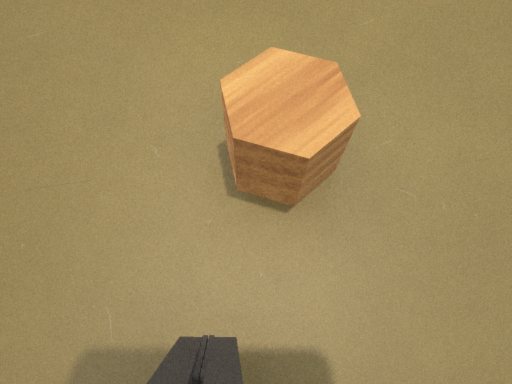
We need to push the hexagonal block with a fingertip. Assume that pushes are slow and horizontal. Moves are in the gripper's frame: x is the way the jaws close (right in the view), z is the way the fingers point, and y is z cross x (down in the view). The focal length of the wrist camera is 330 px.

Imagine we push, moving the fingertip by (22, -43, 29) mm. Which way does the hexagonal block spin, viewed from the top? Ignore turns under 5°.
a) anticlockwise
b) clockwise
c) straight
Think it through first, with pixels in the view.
The push goes from (208, 350) to (290, 170).
In the view, it goes mostly up.
The center of mass is at (283, 130).
The push's line passes right of the center of mass.
Pushing up, right of the center of mass, turns it counterclockwise.
Answer: a

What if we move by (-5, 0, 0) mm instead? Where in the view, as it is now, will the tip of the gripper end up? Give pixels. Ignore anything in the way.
(189, 350)

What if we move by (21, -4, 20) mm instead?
(284, 300)

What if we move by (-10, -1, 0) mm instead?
(169, 347)

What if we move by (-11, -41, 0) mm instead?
(162, 185)
